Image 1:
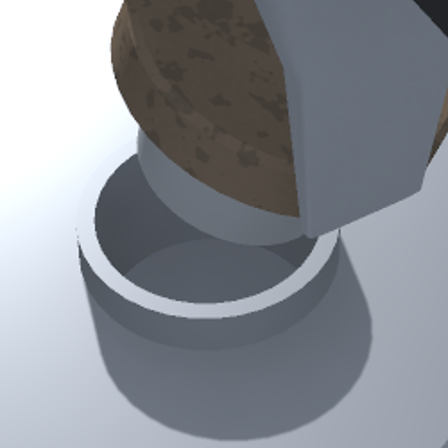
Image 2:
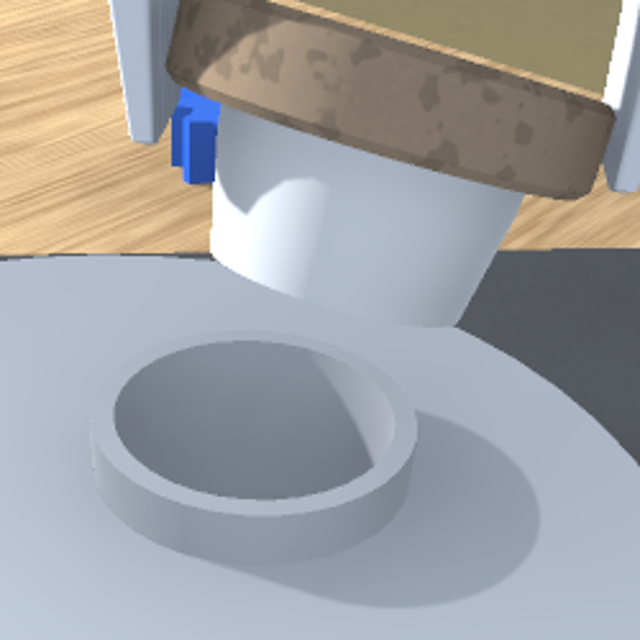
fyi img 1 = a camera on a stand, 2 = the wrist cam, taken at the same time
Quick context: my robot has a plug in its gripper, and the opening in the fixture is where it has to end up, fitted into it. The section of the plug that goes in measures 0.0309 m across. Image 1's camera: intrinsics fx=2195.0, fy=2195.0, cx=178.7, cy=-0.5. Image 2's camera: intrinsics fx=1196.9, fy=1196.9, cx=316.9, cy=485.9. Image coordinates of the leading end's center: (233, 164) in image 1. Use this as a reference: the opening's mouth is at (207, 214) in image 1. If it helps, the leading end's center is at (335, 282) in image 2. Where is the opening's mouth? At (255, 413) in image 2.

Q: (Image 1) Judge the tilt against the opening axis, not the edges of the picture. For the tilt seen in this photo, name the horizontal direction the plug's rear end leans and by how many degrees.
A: Right, 20°
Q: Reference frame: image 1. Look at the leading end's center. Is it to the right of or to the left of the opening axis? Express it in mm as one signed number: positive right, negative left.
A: 4
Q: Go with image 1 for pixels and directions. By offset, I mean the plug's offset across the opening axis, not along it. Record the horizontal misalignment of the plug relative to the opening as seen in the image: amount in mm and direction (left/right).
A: 4 mm right
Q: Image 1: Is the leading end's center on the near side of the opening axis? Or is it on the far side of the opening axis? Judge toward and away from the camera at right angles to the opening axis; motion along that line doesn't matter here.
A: Near side
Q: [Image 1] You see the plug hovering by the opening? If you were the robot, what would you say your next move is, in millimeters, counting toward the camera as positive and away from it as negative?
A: -7 mm
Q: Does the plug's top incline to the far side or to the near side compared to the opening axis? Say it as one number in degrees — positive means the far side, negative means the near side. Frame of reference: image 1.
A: -1
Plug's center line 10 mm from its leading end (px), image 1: (259, 114)
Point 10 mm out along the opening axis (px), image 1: (205, 165)
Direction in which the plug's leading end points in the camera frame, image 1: [-0.31, 0.69, 0.66]
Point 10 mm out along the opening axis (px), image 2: (259, 335)
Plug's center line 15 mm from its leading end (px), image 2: (377, 137)
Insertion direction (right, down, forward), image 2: [-0.07, 0.79, 0.61]
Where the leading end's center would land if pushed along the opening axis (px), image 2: (323, 419)
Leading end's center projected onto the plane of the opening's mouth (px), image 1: (236, 250)
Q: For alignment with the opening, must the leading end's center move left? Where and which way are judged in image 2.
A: Yes
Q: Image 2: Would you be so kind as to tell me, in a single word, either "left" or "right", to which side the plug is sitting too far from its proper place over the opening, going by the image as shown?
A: right
